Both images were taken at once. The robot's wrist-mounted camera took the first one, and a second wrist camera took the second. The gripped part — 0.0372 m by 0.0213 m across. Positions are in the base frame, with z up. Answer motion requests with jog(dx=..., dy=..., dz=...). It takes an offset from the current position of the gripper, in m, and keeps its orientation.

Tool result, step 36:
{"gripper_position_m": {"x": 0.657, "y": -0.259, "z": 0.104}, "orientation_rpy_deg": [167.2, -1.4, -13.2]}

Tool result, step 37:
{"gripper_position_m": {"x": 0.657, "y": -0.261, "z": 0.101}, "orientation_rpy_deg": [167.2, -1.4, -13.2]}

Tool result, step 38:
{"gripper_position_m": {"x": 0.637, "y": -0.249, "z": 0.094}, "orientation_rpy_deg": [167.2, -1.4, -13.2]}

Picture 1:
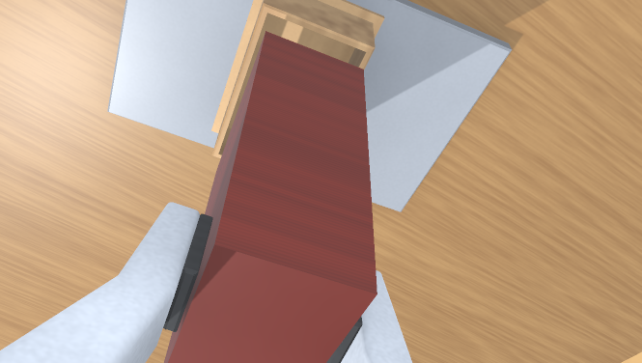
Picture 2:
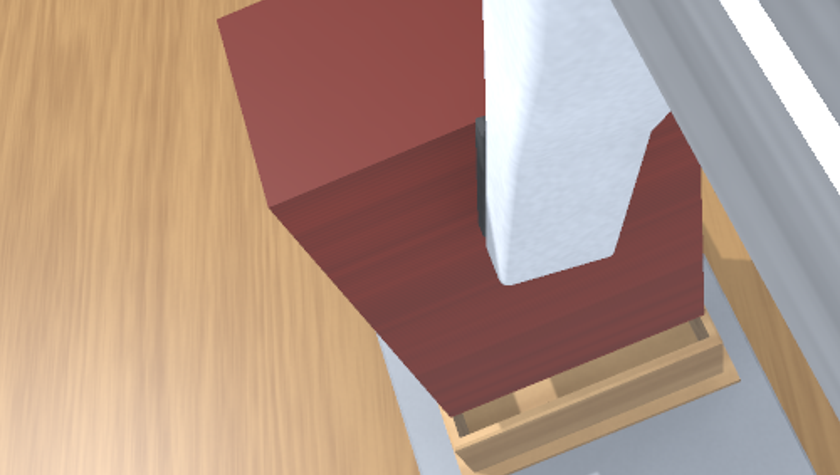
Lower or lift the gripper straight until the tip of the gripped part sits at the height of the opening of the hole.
jog(dx=0.000, dy=0.000, dz=-0.008)
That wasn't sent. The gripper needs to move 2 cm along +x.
jog(dx=0.020, dy=0.000, dz=0.000)
